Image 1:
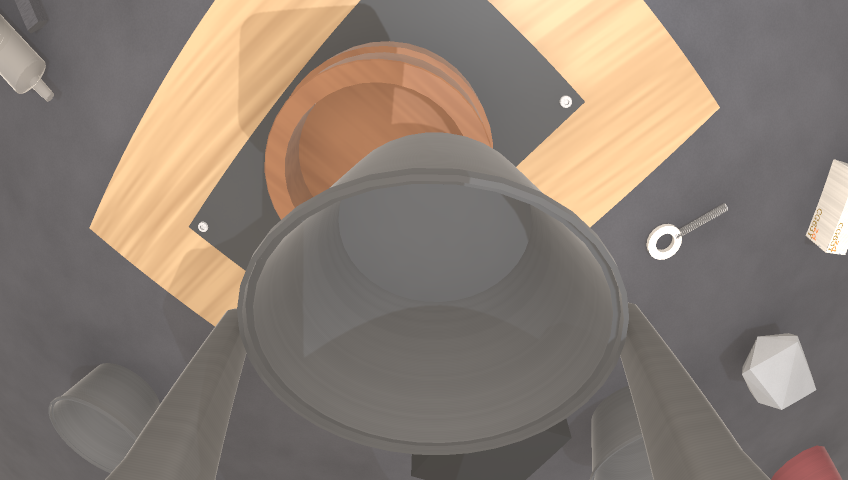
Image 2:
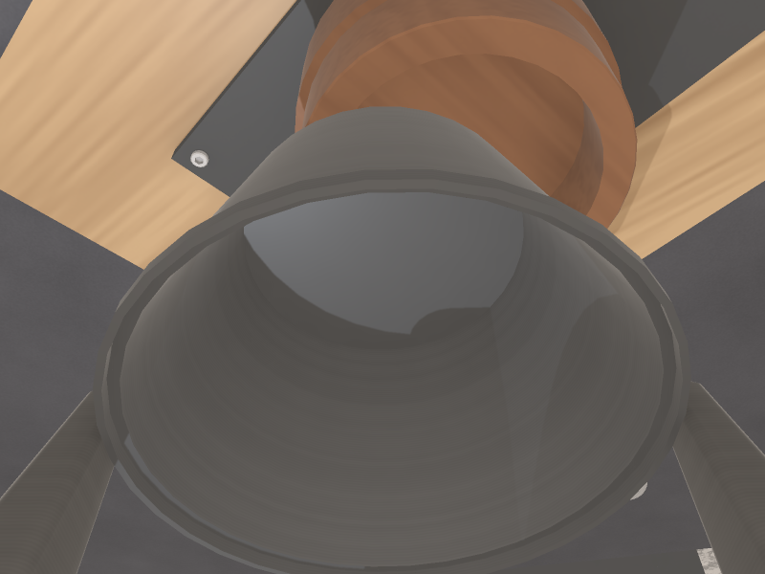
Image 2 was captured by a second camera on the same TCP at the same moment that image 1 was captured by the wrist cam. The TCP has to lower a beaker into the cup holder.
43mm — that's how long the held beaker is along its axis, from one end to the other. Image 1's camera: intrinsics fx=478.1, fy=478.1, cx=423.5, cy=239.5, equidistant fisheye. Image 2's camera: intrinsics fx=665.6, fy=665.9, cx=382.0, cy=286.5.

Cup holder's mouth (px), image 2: (464, 184)
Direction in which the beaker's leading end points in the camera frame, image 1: [0.03, -0.56, 0.83]
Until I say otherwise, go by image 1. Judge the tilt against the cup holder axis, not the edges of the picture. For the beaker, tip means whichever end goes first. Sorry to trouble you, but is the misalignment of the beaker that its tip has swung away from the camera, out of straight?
No
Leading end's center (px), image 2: (384, 244)
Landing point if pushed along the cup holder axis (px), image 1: (434, 190)
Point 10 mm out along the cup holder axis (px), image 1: (373, 189)
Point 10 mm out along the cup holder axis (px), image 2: (469, 214)
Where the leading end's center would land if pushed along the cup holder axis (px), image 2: (382, 167)
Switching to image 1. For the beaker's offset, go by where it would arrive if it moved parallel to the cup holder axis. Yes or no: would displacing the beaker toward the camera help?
Yes
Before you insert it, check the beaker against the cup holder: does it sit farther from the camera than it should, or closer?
Farther
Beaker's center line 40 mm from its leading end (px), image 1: (432, 341)
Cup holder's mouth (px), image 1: (376, 176)
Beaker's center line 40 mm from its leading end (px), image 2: (392, 415)
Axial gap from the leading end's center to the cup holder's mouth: 24.4 mm
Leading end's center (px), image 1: (434, 226)
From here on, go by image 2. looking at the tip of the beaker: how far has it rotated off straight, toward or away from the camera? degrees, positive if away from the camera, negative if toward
+6°
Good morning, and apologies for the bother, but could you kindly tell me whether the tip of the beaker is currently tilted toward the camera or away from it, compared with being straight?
Away
